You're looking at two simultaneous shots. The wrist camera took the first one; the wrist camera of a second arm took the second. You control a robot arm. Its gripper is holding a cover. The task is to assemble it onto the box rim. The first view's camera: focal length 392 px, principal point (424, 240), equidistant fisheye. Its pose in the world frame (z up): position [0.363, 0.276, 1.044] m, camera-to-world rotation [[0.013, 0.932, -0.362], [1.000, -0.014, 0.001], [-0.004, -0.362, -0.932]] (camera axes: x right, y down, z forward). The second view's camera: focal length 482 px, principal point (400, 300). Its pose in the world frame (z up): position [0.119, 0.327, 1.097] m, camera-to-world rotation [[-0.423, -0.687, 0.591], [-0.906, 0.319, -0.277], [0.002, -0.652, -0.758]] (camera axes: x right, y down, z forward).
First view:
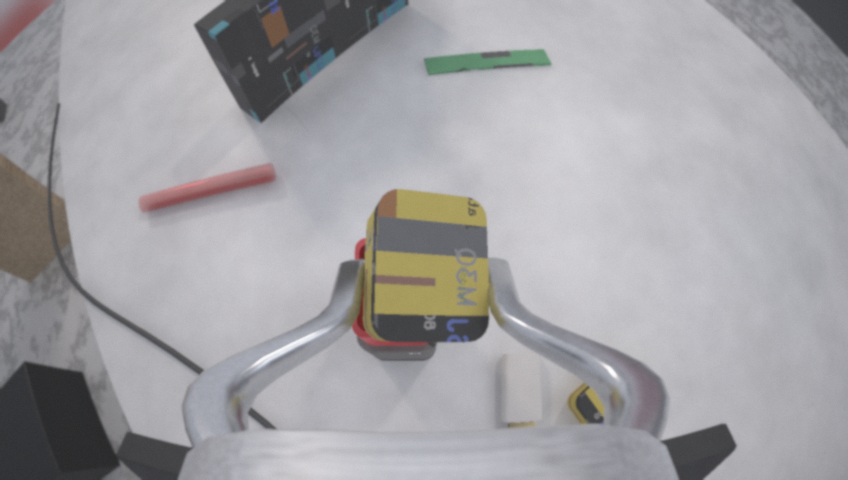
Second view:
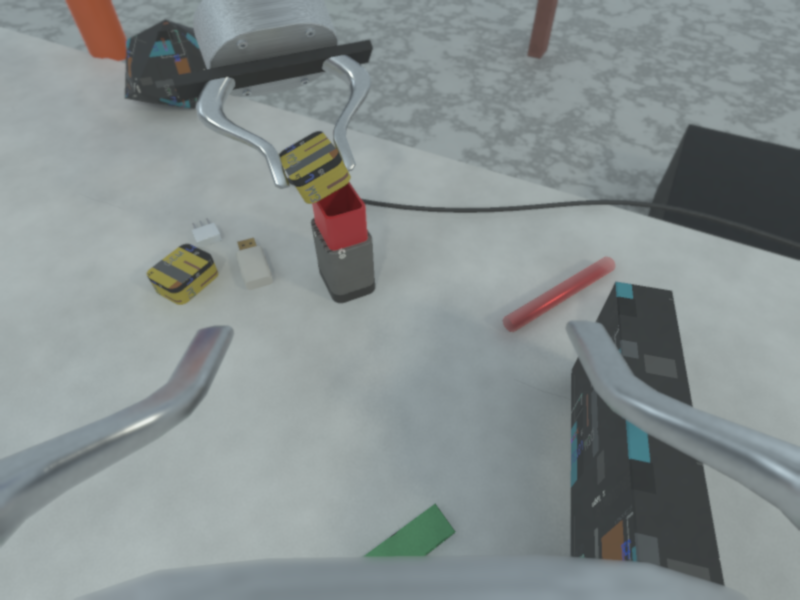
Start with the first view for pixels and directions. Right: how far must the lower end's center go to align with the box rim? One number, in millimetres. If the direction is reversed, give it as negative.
-7

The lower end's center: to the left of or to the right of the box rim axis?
Right

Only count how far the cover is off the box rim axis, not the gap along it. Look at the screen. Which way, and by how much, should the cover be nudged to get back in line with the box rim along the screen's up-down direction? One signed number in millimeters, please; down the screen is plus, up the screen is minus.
-1 mm

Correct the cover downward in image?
No

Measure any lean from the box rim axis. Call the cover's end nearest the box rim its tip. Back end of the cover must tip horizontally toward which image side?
Left

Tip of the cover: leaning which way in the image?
Left

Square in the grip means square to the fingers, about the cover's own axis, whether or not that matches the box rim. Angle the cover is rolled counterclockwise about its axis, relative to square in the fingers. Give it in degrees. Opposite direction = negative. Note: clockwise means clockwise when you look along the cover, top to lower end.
-1

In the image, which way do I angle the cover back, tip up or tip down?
Tip down

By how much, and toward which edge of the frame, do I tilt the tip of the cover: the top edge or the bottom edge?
7° toward the bottom edge
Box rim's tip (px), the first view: (391, 285)
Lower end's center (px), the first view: (415, 275)
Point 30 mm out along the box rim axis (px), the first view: (381, 253)
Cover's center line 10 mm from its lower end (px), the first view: (426, 269)
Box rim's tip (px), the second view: (337, 198)
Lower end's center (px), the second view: (321, 178)
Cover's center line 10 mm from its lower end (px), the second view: (312, 163)
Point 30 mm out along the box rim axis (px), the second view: (331, 150)
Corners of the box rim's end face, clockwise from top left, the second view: (308, 188), (347, 177), (367, 208), (326, 220)
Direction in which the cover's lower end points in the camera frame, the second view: [0.33, 0.61, 0.72]
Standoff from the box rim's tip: 15 mm
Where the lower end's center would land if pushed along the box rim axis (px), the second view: (324, 200)
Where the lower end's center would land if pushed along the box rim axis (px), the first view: (416, 288)

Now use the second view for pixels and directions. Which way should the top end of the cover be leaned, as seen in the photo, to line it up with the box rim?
Right

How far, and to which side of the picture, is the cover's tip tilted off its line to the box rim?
19° to the right

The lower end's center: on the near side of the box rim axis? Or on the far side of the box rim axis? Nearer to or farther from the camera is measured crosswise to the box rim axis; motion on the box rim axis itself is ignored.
Near side
